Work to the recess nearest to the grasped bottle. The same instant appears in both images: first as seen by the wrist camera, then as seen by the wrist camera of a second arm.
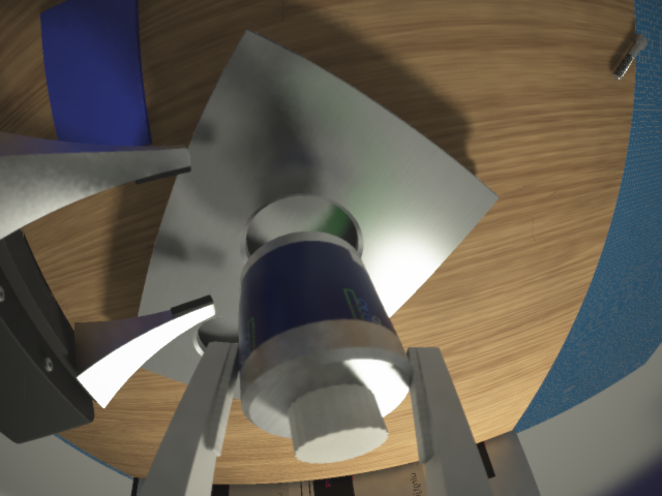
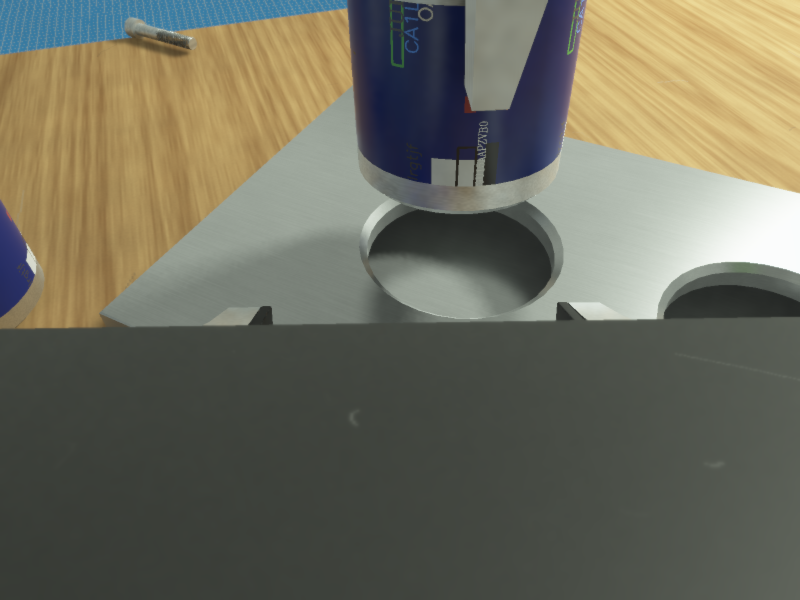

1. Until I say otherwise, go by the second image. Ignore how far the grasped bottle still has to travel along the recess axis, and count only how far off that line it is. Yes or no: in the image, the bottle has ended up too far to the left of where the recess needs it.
Yes

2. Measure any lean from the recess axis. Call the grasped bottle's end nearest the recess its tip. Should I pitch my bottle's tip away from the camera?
Yes.

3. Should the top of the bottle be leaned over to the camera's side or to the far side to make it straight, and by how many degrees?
To the camera's side, 6.5 degrees.

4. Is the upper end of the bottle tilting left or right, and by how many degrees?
Left, 2.0 degrees

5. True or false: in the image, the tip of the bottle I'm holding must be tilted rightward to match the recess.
False

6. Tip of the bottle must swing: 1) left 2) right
1
